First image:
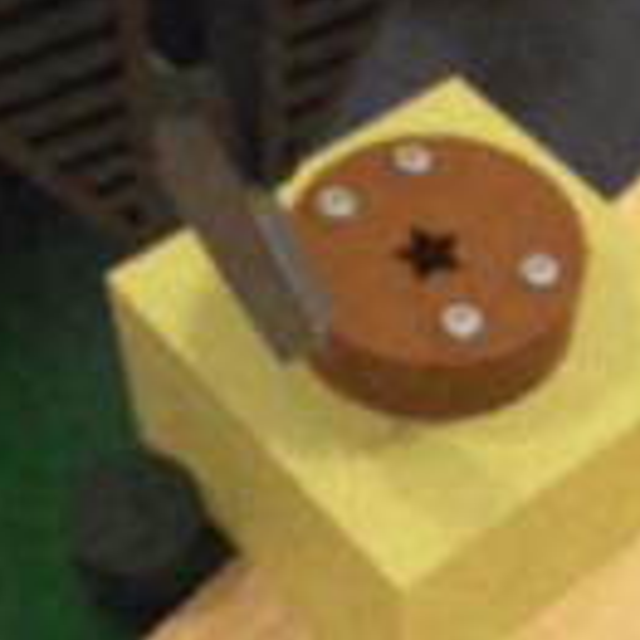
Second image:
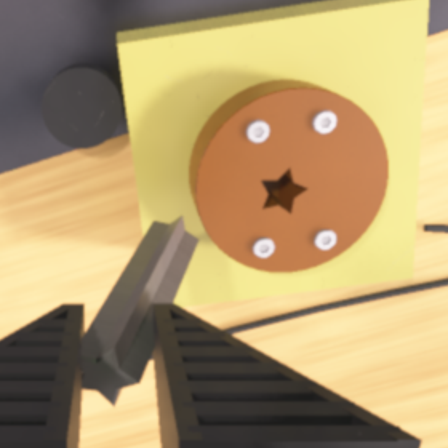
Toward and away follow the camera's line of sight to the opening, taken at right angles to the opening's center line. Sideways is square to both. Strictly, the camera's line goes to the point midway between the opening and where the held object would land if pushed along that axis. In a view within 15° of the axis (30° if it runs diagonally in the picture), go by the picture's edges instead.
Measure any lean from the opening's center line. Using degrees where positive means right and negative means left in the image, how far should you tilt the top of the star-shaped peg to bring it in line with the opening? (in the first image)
13°

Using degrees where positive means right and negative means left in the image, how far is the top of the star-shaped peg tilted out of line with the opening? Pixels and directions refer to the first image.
-13°

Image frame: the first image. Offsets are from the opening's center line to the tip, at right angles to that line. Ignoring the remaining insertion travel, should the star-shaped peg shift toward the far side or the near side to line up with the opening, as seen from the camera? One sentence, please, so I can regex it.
It should shift toward the far side.

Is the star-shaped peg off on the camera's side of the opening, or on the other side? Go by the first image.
the camera's side

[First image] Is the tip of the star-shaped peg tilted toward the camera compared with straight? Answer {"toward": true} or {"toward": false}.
{"toward": false}

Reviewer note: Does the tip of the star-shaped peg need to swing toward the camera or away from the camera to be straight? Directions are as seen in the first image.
The tip needs to swing 12° toward the camera.

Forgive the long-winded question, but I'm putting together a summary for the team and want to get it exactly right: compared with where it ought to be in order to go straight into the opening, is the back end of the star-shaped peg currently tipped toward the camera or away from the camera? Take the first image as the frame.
Toward

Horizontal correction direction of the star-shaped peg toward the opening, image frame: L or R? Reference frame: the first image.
R

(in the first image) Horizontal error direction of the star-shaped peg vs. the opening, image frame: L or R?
L

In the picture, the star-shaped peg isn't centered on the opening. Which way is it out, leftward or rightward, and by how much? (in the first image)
Leftward, 21 mm

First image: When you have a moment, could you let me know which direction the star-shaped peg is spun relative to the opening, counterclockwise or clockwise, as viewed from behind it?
Clockwise
